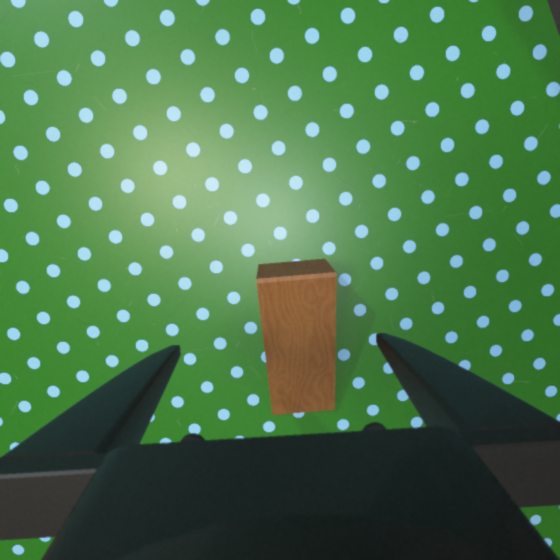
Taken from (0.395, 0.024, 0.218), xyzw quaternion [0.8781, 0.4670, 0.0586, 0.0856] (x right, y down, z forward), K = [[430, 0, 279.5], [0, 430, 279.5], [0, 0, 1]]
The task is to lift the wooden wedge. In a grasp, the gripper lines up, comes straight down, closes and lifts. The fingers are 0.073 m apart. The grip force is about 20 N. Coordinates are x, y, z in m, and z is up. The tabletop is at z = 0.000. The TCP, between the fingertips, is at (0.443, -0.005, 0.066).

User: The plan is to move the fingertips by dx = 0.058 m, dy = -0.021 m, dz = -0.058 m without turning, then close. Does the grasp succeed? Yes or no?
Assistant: No
